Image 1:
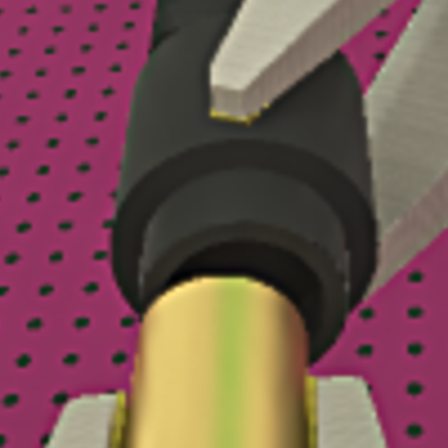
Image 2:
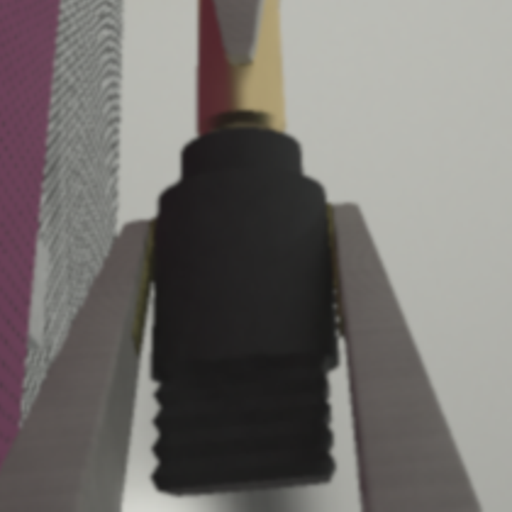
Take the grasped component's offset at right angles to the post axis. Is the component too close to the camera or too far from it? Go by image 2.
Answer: Too close
